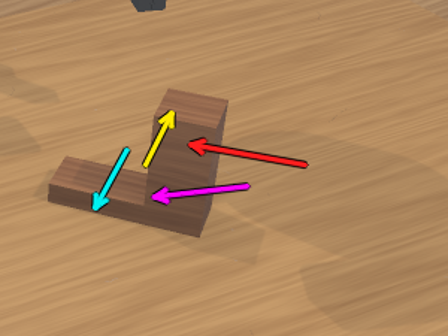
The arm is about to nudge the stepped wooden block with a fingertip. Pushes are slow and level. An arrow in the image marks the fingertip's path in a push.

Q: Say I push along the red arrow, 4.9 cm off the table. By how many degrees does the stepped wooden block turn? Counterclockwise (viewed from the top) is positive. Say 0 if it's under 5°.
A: -10
